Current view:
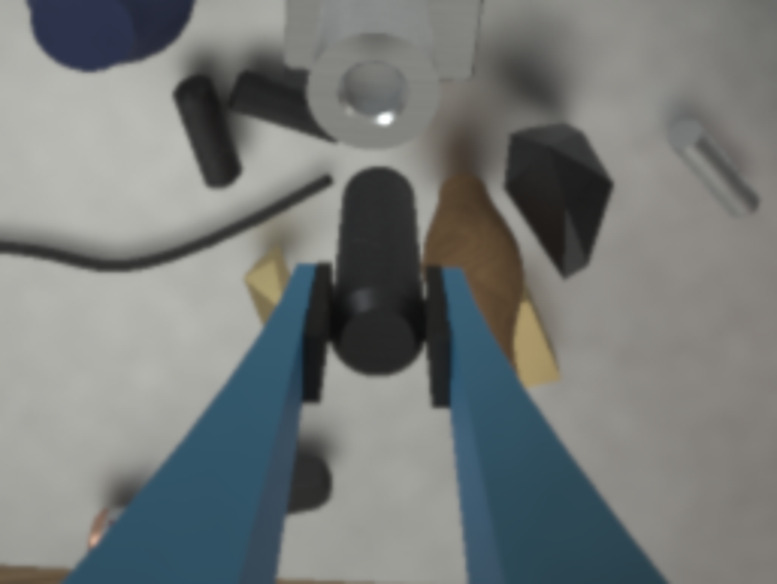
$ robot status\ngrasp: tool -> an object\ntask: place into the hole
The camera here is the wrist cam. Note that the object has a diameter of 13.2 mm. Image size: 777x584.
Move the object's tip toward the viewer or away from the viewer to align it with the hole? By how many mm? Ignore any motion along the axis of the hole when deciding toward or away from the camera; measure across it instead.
Toward, 0.7 mm
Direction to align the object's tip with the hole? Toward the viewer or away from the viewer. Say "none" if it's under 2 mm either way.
none
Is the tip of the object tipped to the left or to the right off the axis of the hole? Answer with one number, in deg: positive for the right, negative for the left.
0
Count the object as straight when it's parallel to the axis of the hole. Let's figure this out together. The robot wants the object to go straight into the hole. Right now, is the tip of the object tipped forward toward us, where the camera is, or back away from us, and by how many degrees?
Back away from us, 10 degrees.
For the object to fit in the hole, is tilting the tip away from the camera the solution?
No
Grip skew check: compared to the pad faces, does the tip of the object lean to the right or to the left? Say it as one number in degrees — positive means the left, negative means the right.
1
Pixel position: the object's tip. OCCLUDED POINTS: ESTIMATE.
[378, 196]
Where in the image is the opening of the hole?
[373, 92]
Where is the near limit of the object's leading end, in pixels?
[379, 171]
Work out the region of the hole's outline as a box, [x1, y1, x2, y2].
[343, 65, 403, 119]
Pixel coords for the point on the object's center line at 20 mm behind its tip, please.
[378, 260]
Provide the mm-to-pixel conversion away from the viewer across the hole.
4.0
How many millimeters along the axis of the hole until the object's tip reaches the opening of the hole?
34.2 mm
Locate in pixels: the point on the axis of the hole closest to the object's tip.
[371, 192]
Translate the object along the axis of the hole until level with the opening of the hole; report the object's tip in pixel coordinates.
[379, 95]
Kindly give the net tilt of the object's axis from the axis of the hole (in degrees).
10°
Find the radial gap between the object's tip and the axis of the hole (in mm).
1.5 mm
